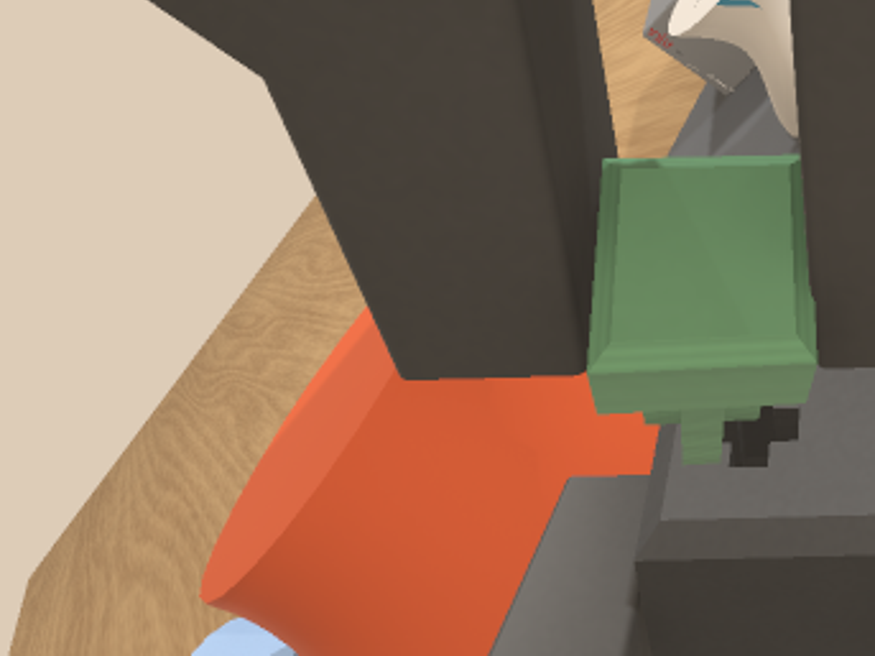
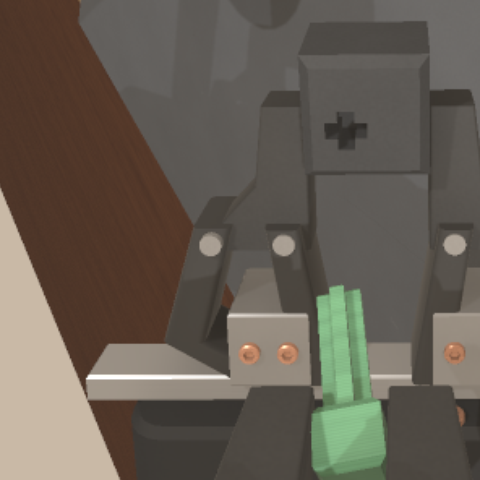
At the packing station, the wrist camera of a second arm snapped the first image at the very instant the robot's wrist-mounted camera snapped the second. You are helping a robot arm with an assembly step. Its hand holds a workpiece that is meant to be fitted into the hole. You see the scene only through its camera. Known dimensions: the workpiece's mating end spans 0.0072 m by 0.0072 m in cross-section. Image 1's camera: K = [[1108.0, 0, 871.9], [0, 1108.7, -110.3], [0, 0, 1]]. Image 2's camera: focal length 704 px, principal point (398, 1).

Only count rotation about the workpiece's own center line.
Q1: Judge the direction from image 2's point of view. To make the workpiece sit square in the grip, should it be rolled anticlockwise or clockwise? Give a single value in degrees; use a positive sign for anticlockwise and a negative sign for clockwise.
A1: -4
